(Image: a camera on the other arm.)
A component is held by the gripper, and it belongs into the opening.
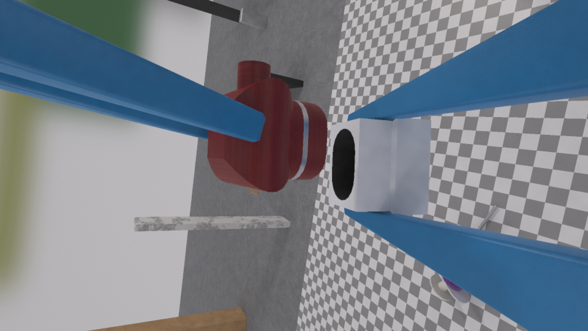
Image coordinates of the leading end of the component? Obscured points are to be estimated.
(311,142)
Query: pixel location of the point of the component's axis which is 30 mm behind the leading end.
(243,136)
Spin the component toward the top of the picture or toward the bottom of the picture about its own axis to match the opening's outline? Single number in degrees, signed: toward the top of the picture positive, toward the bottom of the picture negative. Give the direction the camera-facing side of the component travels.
1
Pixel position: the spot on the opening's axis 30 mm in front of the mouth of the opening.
(279,162)
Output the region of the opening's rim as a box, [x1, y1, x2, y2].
[331, 128, 355, 200]
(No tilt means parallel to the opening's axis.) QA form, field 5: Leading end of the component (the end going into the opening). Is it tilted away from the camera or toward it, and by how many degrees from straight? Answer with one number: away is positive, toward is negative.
18°
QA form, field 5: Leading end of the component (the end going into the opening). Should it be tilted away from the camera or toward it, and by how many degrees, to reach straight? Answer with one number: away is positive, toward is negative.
-18°
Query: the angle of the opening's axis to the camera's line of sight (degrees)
64 degrees
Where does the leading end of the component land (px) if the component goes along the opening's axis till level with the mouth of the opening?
(355,144)
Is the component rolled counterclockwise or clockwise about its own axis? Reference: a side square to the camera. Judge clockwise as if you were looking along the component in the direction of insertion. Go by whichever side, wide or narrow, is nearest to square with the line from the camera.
Counterclockwise
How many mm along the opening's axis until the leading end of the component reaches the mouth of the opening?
20.0 mm
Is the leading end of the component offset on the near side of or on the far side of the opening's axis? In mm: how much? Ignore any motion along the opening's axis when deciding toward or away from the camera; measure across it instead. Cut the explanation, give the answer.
Near side, 11.1 mm
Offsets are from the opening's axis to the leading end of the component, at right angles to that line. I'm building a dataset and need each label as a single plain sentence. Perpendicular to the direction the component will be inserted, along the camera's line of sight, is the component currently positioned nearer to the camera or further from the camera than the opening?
It is positioned nearer to the camera.
